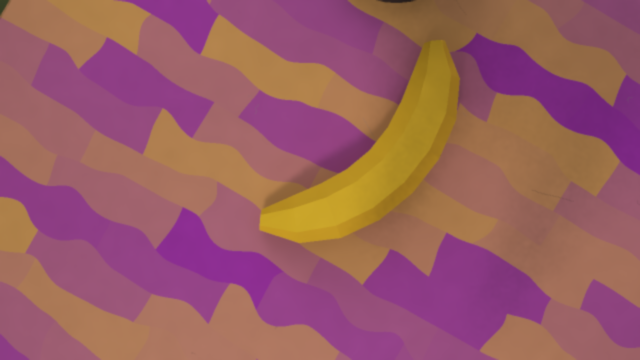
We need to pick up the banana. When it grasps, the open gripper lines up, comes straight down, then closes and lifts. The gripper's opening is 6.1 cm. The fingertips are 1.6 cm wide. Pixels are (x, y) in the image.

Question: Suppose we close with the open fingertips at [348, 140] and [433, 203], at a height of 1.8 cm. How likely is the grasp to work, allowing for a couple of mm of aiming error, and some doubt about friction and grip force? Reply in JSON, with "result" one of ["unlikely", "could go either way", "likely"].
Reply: {"result": "could go either way"}
